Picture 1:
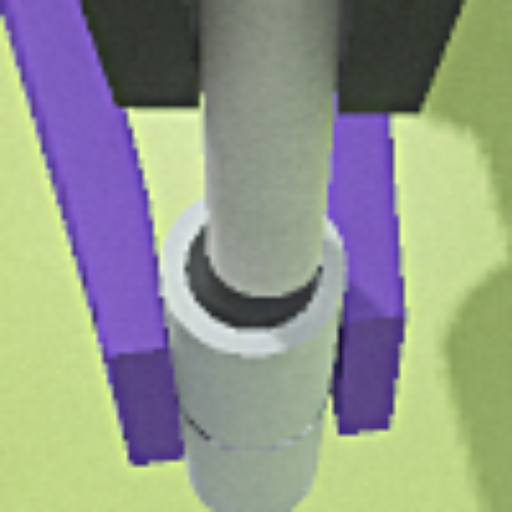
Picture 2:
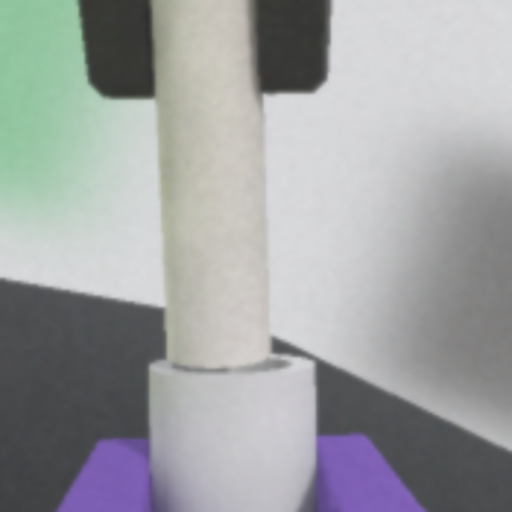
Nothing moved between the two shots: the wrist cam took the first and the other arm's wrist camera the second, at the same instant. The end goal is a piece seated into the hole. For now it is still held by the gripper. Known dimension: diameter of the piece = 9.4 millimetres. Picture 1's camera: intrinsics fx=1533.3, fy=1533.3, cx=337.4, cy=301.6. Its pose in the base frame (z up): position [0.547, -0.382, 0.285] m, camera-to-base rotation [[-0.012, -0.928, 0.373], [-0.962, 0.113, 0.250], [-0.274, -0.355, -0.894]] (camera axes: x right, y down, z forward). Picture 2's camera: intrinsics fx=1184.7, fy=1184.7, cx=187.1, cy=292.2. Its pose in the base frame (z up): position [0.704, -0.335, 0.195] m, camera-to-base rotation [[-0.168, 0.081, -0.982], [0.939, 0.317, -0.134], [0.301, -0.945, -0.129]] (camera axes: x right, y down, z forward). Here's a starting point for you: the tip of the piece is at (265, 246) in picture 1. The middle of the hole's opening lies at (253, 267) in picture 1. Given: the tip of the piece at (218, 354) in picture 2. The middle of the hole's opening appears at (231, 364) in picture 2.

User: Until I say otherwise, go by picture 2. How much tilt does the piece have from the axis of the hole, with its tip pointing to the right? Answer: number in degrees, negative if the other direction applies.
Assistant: 1
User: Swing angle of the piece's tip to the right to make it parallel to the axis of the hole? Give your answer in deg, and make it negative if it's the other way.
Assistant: -1
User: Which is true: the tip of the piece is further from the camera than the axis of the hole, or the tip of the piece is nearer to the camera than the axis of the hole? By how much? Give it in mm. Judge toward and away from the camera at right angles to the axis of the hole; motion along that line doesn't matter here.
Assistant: 1 mm nearer
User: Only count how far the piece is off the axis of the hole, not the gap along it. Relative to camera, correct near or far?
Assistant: Far
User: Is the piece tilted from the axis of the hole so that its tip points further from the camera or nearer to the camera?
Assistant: Further
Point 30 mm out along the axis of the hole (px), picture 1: (255, 82)
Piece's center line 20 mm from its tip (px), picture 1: (268, 101)
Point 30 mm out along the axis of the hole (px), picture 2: (225, 34)
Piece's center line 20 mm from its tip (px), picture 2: (210, 133)
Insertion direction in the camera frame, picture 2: [0.02, 1.00, 0.08]
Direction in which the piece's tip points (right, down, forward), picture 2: [0.04, 0.98, 0.19]
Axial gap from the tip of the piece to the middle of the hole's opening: 1 mm
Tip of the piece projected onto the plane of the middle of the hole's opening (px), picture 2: (219, 366)
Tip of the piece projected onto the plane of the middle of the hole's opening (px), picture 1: (265, 252)
